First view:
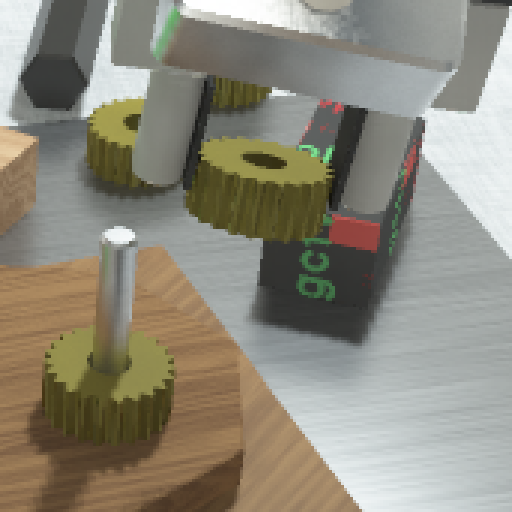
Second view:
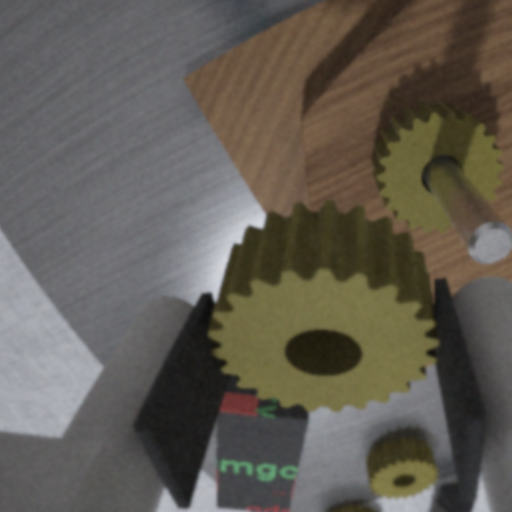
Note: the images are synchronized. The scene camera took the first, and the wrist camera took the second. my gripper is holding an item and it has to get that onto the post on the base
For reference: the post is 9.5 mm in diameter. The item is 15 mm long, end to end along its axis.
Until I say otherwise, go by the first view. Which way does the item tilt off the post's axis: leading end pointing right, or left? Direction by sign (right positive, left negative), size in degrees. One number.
-5

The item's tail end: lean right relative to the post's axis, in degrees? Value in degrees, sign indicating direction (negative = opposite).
5

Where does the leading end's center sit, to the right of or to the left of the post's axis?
Right

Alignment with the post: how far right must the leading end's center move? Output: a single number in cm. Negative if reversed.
-3.25

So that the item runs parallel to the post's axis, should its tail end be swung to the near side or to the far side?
Near side

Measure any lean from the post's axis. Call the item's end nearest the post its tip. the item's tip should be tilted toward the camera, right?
no

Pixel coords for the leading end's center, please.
(252, 215)

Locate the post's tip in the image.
(119, 235)

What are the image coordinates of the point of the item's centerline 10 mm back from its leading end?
(260, 178)

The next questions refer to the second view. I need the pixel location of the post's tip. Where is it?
(493, 245)

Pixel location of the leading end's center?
(326, 284)

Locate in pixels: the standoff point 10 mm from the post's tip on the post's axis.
(511, 272)

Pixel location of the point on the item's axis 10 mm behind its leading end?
(324, 329)

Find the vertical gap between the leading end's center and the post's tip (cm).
0.81

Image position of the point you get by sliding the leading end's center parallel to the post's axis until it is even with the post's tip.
(324, 261)

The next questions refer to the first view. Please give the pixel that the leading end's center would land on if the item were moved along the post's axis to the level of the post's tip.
(248, 242)

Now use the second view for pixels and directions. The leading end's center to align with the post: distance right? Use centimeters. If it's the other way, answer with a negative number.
3.08

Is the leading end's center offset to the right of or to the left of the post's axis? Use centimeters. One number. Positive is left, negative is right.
3.08
